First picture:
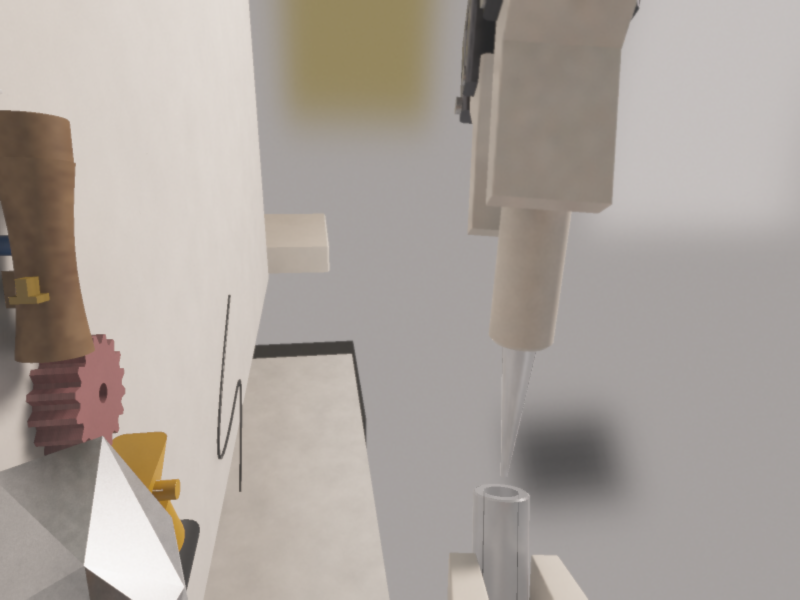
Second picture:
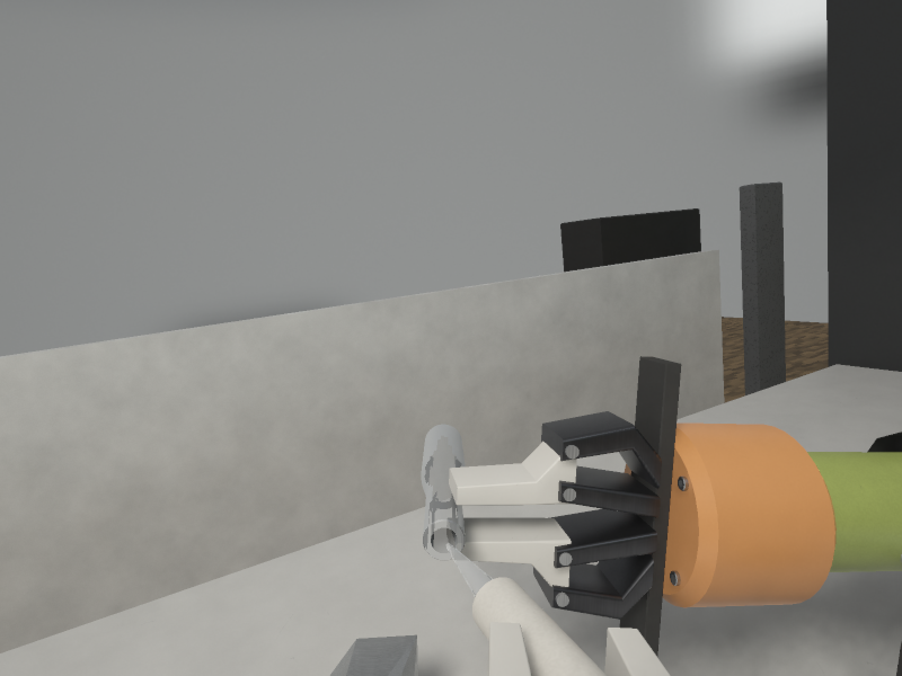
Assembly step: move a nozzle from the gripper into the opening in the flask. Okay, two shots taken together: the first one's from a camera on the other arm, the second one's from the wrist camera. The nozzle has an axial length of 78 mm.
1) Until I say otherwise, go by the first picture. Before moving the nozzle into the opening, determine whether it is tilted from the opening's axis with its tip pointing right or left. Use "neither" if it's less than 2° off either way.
left
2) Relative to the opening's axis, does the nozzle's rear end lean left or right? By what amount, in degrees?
right, 5°
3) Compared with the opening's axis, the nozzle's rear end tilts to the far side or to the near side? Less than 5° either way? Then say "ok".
near side
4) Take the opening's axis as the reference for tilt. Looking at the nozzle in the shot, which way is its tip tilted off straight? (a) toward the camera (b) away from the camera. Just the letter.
b
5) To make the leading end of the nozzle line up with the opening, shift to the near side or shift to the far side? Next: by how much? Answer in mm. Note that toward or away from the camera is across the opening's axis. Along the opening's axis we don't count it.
far side, 1 mm
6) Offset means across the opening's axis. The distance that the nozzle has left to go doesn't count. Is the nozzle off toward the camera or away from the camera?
toward the camera
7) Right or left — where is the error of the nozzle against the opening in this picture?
Right
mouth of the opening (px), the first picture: (501,491)
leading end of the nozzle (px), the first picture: (503,475)
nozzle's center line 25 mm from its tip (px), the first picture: (515,382)
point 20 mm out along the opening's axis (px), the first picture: (502,409)
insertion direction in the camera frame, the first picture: [-0.03, 1.00, -0.08]
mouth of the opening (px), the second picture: (444,540)
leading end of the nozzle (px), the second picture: (448,545)
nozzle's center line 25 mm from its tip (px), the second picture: (480,583)
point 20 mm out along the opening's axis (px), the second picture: (444,571)
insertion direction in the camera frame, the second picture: [-0.01, -0.08, 1.00]
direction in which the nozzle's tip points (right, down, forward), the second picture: [-0.36, -0.07, 0.93]
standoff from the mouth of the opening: 4 mm
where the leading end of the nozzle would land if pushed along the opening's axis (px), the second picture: (448,539)
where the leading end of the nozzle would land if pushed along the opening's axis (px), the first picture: (503,493)
